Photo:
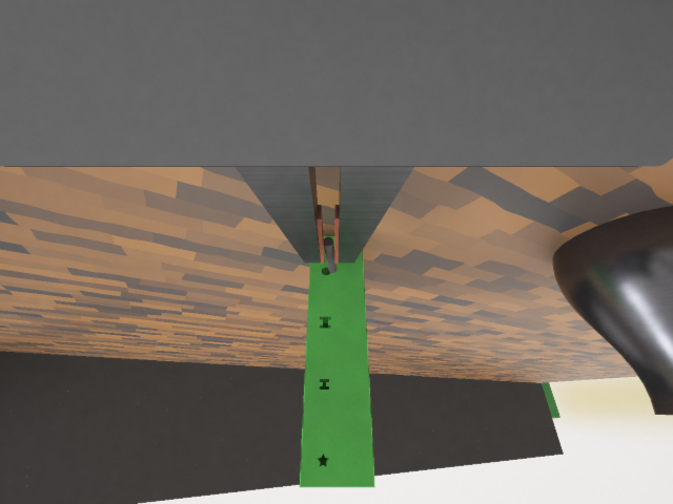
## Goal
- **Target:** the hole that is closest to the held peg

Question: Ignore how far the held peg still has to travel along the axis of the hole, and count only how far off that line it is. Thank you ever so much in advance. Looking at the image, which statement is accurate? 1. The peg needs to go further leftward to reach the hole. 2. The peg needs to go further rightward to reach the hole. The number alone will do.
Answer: 1

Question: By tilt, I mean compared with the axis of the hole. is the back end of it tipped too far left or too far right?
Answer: left

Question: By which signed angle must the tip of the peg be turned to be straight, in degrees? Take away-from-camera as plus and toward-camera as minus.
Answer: -3.1°
